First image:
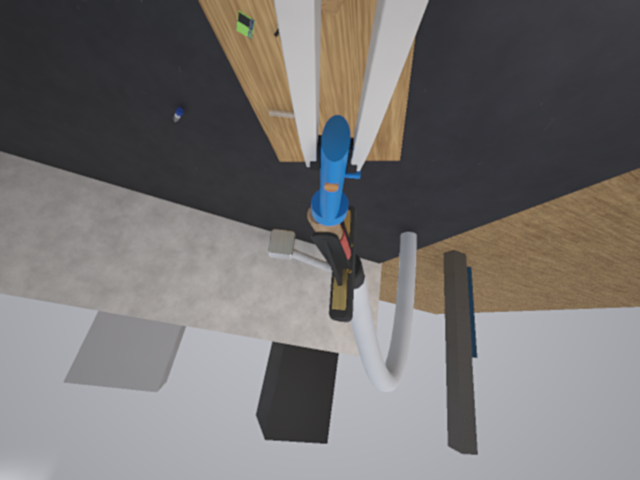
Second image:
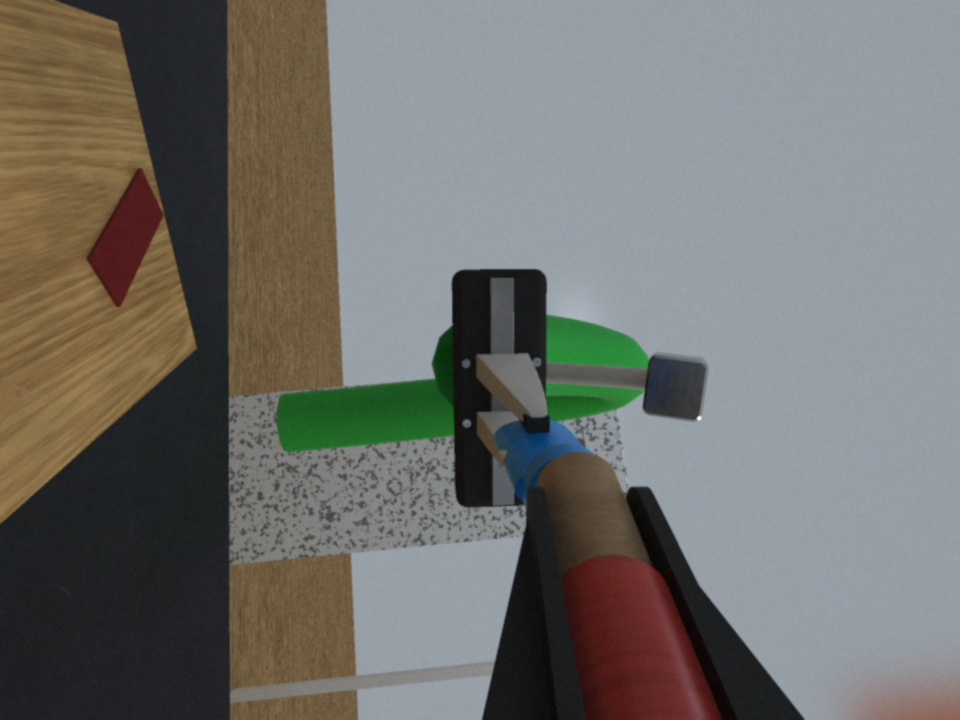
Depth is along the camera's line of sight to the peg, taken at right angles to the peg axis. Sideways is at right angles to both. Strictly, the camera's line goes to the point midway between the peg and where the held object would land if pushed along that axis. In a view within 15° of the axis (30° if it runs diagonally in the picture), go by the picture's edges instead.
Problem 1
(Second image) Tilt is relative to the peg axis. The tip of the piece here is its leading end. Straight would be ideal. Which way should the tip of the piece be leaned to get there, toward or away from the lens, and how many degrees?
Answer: Away from the lens, 11°
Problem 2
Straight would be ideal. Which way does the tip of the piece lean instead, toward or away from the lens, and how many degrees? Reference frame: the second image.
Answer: Toward the lens, 11°
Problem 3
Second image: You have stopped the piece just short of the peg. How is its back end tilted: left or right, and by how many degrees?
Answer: Left, 8°
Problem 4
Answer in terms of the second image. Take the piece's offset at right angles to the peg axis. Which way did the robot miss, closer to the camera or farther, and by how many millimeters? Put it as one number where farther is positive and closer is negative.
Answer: +7.4 mm
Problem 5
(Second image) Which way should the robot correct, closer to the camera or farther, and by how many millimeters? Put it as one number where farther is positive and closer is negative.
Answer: -7.4 mm
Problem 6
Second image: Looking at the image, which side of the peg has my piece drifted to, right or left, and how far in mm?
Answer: Left, 2.0 mm
